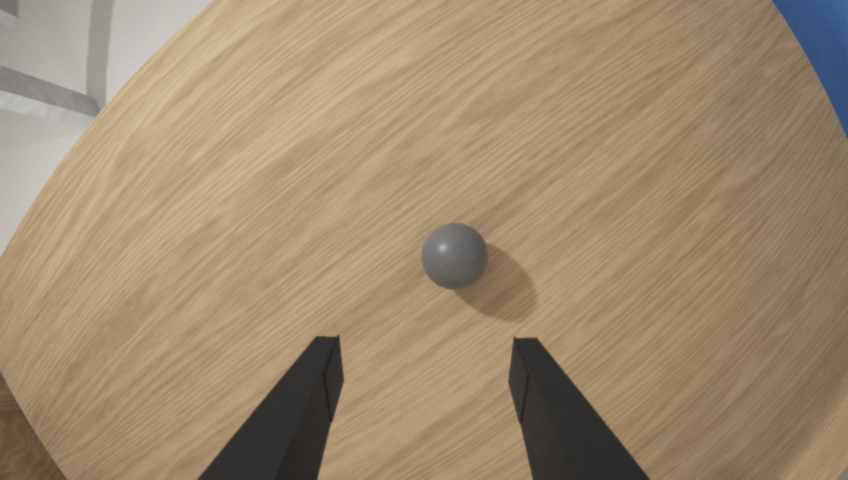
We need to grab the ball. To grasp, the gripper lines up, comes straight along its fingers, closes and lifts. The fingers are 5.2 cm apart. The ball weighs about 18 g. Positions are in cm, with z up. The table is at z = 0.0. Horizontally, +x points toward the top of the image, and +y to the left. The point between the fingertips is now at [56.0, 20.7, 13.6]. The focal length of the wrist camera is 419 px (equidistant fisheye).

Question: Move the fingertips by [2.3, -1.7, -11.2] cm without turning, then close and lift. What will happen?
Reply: It's held firmly, and lifts cleanly.

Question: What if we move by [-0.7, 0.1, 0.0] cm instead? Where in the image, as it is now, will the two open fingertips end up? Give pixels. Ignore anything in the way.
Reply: [340, 379] and [506, 381]

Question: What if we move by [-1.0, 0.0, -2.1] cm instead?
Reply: [354, 365] and [498, 366]

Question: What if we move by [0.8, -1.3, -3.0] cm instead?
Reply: [390, 312] and [528, 312]

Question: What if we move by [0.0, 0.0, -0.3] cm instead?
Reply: [343, 355] and [508, 356]
